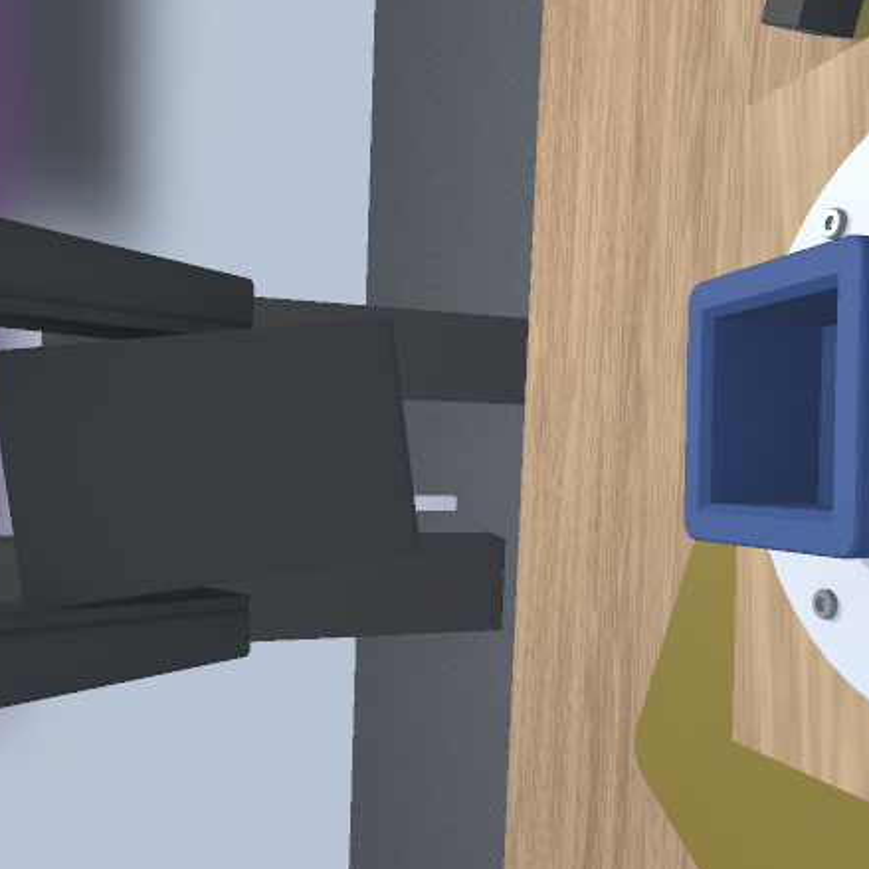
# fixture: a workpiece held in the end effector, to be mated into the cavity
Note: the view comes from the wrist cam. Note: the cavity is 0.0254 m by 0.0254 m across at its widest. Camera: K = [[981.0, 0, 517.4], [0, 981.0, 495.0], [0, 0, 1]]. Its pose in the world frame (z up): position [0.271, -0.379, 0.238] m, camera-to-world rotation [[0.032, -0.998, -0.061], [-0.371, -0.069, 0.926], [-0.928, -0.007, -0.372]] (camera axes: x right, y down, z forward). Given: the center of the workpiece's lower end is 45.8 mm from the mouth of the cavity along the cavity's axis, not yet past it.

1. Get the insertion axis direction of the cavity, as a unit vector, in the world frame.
[0.00, 0.00, -1.00]
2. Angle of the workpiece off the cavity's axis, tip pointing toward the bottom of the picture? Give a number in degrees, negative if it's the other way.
-8
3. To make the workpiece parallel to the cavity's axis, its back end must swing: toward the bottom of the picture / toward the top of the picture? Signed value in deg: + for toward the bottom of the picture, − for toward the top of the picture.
-8
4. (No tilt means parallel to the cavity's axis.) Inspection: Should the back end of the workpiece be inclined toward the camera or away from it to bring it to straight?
The back end should be inclined 7° toward the camera.
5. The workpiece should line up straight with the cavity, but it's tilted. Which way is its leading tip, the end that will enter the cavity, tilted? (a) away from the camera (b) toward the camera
b
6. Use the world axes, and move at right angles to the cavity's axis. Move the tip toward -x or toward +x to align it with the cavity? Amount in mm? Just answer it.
+x, 5.5 mm
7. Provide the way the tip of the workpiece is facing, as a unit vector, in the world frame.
[0.14, -0.13, -0.98]
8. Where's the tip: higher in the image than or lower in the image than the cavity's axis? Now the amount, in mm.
lower, 5.6 mm
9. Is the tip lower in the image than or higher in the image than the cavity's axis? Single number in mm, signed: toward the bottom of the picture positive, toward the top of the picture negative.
5.6
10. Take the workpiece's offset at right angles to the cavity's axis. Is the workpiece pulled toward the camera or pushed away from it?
pushed
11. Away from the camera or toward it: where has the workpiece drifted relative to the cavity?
Away from it
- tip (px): (393, 438)
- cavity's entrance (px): (760, 405)
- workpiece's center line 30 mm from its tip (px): (107, 471)
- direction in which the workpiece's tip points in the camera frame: [0.96, -0.13, 0.24]
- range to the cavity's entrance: 12.7 cm
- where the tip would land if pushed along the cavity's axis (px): (740, 448)
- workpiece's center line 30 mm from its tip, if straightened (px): (100, 430)
